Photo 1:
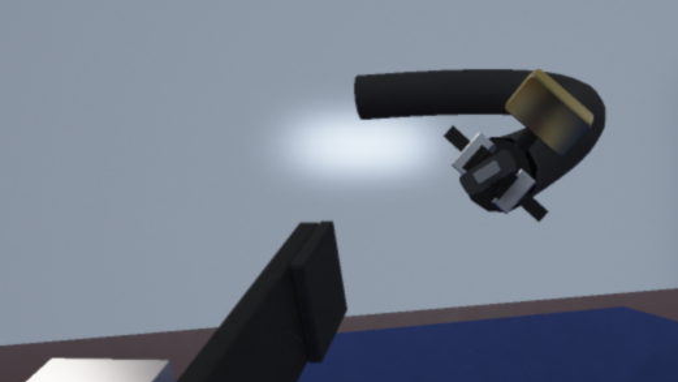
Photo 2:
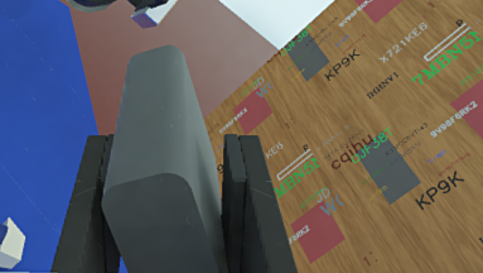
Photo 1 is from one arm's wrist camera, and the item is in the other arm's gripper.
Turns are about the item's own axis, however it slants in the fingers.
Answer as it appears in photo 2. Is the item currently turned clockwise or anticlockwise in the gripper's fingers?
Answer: anticlockwise
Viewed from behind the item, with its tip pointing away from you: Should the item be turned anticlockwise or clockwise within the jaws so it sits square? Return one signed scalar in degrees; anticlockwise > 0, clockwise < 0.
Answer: -17
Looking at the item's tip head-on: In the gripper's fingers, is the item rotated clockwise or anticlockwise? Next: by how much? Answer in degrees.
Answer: clockwise, 17°
